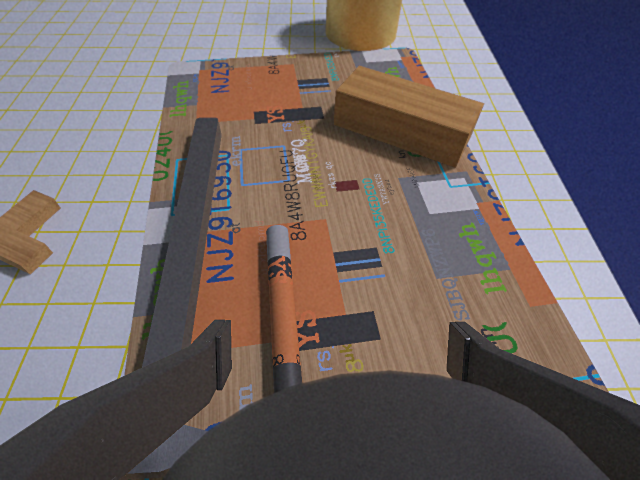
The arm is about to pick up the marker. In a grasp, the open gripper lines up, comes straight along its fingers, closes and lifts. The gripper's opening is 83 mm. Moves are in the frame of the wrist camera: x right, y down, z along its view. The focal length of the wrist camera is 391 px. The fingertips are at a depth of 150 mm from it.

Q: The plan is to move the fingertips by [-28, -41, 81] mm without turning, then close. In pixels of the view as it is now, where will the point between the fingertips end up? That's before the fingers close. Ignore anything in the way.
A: [286, 238]

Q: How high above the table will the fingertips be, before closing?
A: 48 mm

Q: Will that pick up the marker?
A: No
